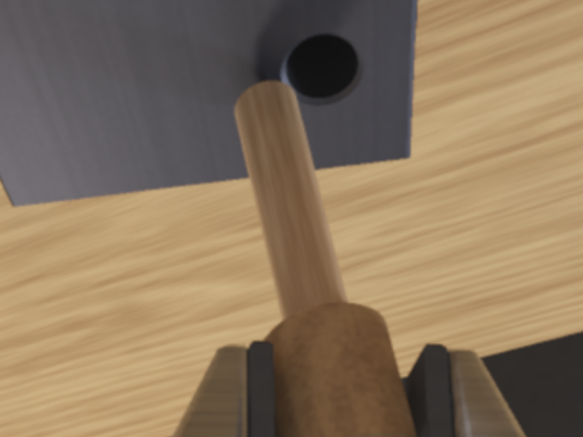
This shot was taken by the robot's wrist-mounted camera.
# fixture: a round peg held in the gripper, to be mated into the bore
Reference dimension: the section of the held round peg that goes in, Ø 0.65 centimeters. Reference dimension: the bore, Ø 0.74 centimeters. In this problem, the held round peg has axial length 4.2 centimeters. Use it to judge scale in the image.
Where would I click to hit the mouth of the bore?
[322, 71]

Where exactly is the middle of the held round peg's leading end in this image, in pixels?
[264, 100]

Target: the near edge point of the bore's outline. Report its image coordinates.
[321, 38]

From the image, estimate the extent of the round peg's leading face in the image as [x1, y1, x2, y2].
[241, 81, 286, 118]

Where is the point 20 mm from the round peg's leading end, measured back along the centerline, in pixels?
[303, 262]

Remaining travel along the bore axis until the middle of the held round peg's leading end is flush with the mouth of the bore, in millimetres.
1.5 mm

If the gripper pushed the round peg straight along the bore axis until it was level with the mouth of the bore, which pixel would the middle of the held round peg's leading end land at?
[263, 90]

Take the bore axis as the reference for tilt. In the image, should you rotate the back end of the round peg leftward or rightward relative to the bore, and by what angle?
Leftward, 9°

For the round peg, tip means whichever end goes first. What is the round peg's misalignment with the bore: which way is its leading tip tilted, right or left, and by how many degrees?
Left, 9 degrees

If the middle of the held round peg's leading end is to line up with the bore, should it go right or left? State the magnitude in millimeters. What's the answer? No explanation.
6.1 mm right

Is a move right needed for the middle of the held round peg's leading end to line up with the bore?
yes

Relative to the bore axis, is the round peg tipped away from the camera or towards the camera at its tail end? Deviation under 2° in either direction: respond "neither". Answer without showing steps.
away

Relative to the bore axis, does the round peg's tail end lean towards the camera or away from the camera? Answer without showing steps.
away

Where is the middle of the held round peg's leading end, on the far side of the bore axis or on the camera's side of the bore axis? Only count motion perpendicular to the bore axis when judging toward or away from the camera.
far side

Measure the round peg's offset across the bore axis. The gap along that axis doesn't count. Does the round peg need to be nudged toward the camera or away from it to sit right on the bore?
Toward it
